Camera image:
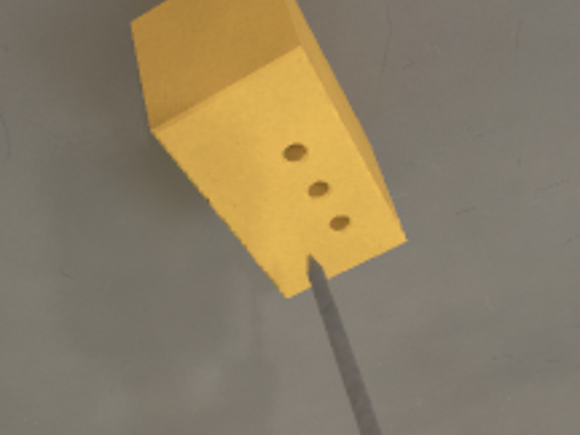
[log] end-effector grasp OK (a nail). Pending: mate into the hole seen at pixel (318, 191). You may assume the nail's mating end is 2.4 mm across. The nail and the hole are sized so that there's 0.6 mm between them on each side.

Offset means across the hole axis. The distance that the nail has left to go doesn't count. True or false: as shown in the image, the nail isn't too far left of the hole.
False

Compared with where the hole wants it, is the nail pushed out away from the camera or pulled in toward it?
Pulled in

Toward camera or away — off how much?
16 mm toward the camera.

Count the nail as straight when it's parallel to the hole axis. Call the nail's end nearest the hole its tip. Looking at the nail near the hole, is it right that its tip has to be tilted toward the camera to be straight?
Yes

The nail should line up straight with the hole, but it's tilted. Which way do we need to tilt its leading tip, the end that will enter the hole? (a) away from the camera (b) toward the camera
b

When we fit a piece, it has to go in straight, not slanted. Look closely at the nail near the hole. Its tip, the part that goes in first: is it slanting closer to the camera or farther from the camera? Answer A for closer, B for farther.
B

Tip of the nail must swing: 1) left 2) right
2

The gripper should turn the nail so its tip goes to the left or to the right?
So the tip goes to the right.

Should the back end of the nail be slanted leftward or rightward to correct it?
It should be slanted leftward.
